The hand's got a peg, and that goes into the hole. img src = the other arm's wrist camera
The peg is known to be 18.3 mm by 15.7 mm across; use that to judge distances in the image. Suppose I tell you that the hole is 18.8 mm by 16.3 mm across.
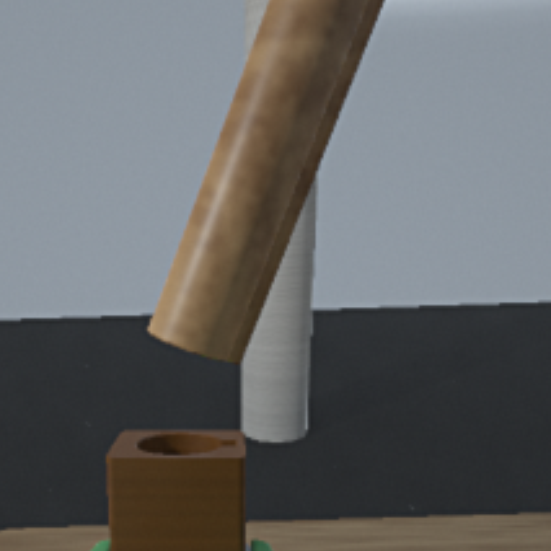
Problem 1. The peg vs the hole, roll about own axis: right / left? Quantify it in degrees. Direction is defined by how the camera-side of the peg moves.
17 degrees right
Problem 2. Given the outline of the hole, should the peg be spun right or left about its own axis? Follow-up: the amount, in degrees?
17 degrees left
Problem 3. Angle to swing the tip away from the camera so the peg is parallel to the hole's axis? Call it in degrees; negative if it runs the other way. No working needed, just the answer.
0
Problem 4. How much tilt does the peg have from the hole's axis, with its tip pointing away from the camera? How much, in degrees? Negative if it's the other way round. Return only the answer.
0
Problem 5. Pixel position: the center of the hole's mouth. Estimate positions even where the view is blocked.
[179, 443]
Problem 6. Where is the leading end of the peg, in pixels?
[187, 346]
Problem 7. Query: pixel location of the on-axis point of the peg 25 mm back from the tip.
[236, 216]
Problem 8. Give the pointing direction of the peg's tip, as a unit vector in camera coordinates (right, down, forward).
[-0.36, 0.92, 0.17]
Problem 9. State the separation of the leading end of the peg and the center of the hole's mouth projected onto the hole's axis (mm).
18.4
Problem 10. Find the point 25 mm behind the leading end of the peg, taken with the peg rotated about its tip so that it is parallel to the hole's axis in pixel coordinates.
[185, 206]
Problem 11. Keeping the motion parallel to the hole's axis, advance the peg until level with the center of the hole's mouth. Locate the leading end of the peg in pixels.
[188, 442]
